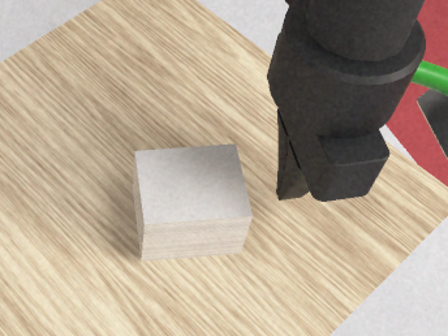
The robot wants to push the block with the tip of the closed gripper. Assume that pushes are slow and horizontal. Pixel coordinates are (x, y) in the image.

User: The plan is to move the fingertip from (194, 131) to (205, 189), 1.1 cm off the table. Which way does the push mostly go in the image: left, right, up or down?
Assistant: down

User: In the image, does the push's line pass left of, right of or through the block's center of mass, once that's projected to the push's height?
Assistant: Right of it

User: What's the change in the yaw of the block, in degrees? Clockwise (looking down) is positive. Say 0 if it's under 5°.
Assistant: 15
